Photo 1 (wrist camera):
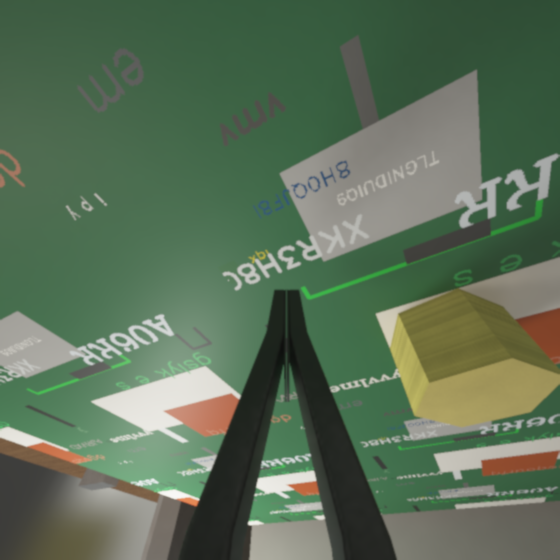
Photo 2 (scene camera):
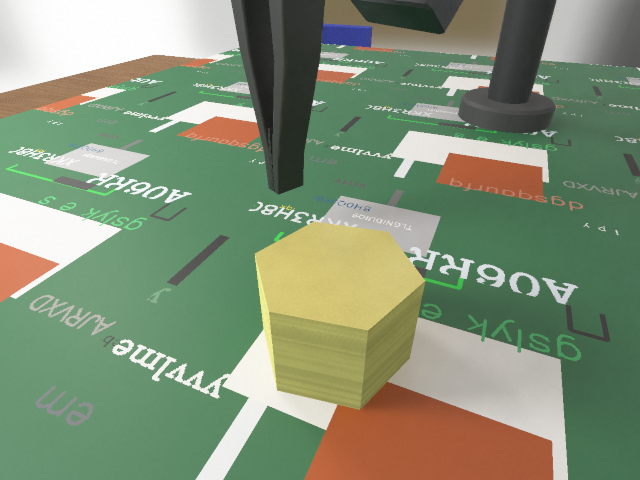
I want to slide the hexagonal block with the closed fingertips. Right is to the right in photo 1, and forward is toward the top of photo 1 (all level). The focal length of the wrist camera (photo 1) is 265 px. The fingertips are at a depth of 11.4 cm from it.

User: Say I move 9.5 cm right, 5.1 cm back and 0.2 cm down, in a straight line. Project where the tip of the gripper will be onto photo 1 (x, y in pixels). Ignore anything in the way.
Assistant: (457, 371)

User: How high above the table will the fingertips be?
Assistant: 2.2 cm

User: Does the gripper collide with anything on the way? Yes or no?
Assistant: Yes
